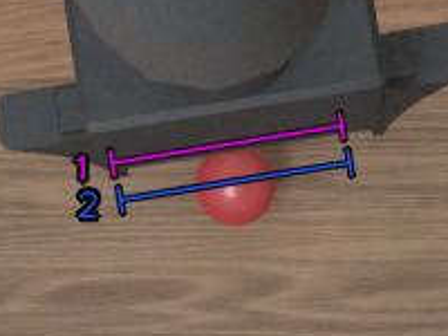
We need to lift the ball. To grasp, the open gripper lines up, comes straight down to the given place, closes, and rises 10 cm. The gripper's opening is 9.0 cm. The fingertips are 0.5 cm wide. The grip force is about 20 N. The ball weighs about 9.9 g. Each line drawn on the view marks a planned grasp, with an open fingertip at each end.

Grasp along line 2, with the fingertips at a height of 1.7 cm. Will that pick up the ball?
Yes.
